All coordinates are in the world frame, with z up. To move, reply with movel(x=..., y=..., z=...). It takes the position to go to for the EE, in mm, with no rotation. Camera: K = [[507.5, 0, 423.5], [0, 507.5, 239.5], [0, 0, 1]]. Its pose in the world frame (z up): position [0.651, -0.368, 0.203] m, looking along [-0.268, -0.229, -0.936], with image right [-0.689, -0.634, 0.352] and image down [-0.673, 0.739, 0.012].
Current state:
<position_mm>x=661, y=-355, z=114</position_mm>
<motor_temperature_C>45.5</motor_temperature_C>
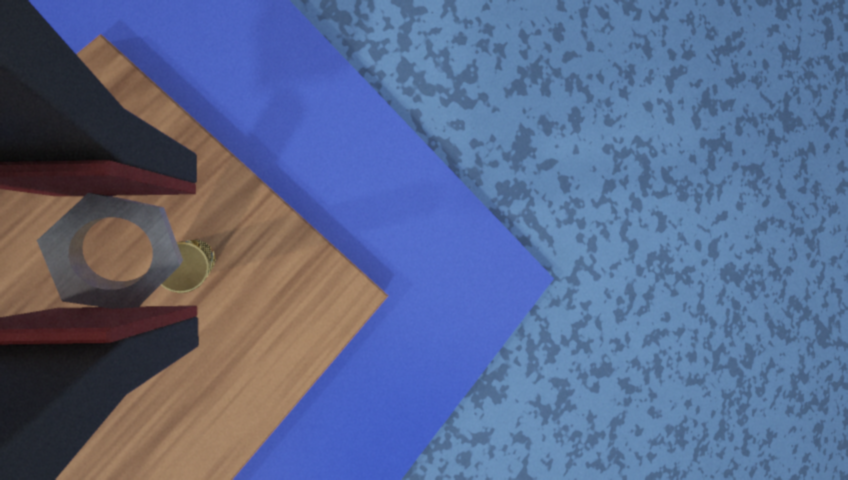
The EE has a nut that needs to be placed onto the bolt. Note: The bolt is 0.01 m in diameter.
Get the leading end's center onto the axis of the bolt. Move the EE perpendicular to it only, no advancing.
movel(x=653, y=-357, z=114)
